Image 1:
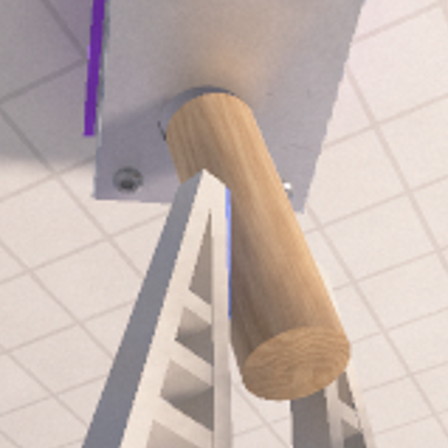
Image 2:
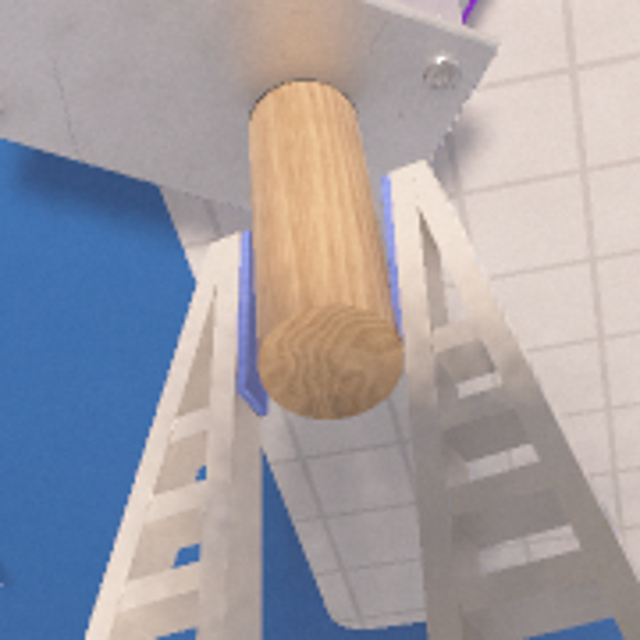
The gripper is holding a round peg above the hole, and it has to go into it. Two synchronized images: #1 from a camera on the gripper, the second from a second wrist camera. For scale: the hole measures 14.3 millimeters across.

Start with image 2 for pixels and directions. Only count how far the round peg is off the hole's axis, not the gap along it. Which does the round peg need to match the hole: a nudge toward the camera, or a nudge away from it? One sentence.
It needs a nudge away from the camera.
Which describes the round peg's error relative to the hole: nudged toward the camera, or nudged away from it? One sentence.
It's nudged toward the camera.
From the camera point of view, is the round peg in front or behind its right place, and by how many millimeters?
In front, 0.8 mm
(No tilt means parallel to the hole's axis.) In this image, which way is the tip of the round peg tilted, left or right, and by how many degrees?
Left, 2 degrees
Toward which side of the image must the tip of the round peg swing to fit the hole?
Right
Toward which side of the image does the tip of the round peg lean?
Left
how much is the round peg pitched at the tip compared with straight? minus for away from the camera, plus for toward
-9°
